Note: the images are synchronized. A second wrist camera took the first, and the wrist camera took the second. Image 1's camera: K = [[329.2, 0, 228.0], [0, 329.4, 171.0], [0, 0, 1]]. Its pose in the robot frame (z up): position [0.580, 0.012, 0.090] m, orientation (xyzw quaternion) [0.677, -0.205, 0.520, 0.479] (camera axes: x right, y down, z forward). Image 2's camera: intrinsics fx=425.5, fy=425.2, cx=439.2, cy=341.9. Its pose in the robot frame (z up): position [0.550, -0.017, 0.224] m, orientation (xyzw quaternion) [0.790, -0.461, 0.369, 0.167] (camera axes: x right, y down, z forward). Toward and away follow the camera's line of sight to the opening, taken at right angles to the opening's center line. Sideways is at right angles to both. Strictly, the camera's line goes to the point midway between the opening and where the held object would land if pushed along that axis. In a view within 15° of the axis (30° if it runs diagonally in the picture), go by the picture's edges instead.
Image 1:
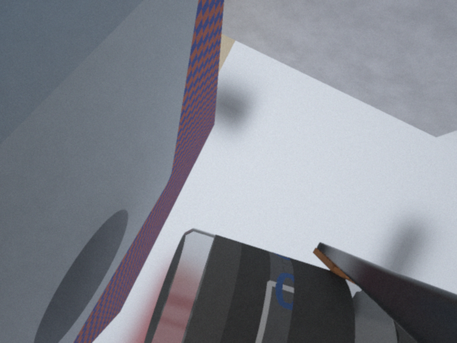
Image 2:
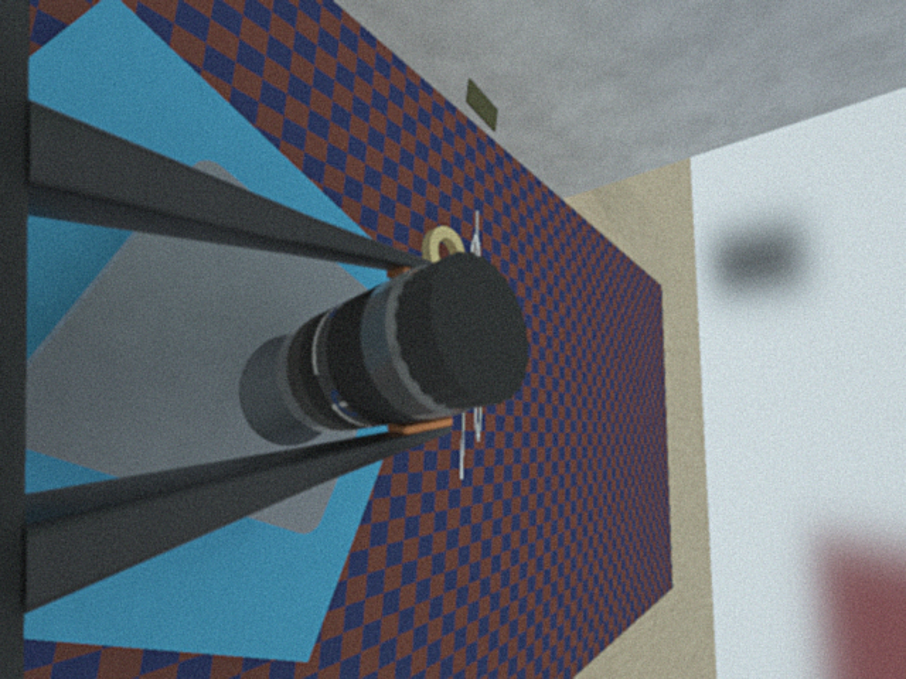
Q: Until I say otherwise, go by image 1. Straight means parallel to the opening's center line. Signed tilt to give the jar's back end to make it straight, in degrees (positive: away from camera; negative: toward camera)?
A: +4°
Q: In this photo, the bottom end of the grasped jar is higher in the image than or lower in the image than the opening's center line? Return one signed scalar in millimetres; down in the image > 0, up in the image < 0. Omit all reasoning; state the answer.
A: -5.0
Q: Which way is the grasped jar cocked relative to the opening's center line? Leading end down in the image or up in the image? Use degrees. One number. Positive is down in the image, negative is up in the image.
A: +8
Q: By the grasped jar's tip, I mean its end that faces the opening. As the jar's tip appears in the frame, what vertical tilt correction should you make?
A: Tip tilted up
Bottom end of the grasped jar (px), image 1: (164, 294)
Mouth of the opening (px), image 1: (88, 277)
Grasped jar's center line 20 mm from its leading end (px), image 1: (229, 314)
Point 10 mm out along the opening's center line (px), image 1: (118, 292)
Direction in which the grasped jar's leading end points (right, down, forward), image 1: [-0.95, -0.30, 0.00]
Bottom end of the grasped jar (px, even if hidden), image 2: (328, 374)
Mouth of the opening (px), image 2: (295, 389)
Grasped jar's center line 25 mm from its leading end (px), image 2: (370, 361)
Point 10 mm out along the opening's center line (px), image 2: (308, 389)
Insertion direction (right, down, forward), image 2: [-0.74, 0.08, 0.67]
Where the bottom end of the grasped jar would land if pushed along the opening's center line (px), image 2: (297, 376)
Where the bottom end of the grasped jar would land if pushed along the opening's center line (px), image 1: (96, 261)
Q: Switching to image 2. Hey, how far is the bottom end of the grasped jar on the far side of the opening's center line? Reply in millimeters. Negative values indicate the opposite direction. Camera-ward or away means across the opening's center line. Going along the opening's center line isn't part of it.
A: +0.7
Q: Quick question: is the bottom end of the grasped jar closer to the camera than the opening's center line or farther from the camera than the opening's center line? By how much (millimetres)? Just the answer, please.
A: 0.7 mm farther
